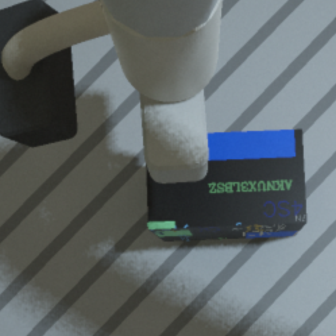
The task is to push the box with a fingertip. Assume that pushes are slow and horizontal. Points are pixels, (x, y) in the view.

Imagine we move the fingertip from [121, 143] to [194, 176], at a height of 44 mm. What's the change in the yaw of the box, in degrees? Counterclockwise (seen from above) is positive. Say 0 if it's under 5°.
0
